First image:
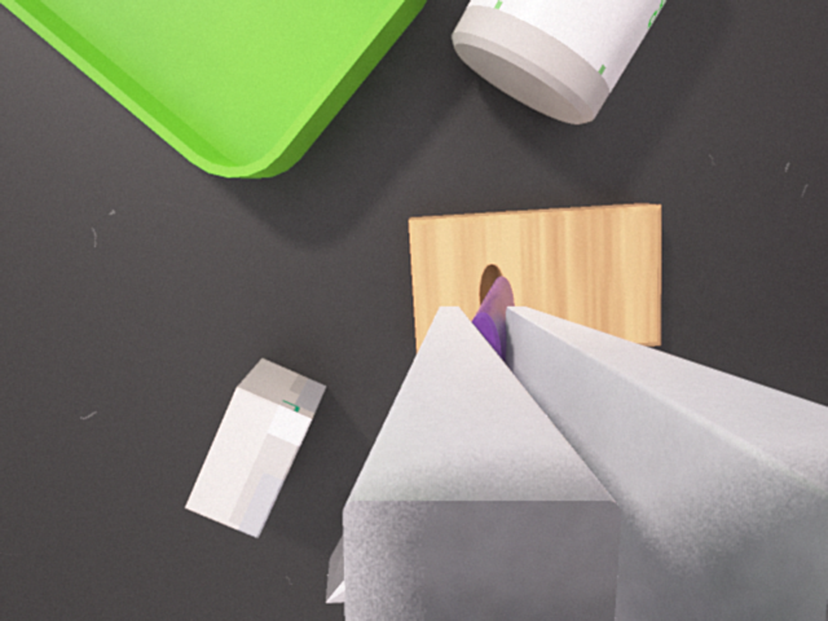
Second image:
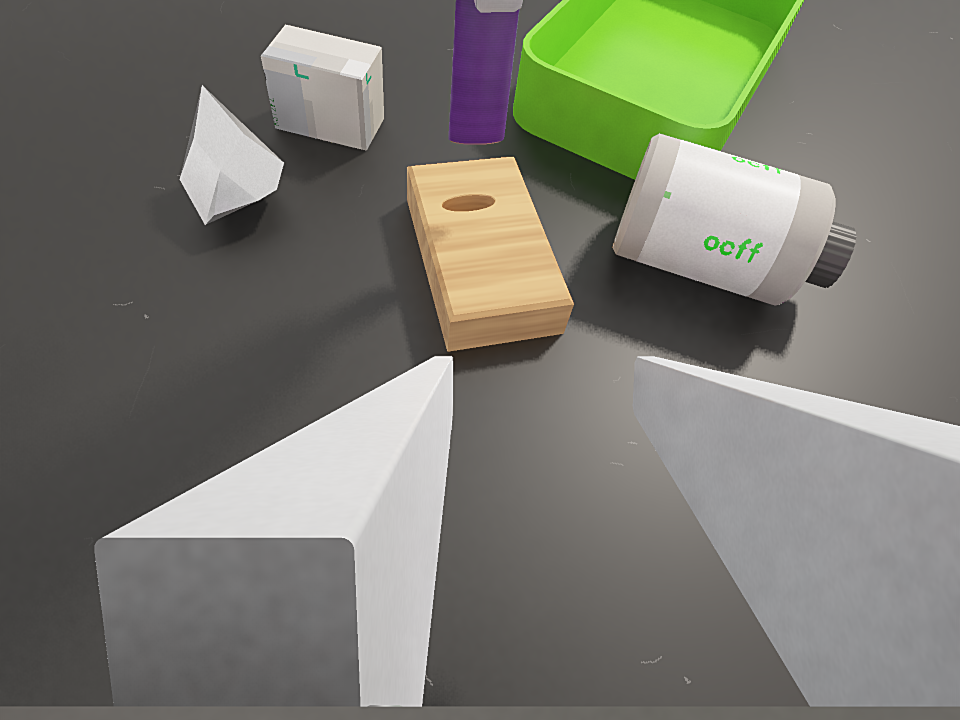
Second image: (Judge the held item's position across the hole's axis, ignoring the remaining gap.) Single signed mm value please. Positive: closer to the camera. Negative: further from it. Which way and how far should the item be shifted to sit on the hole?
1

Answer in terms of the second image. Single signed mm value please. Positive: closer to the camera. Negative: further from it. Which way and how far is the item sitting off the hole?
-1

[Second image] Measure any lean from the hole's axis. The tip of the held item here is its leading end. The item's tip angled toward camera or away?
toward

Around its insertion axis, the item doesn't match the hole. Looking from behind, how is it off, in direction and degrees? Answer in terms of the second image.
Clockwise by 3.5°

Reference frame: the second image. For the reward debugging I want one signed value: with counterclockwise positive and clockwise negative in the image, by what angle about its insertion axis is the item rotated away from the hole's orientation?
-3.5°

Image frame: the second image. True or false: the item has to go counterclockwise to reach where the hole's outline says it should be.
True.
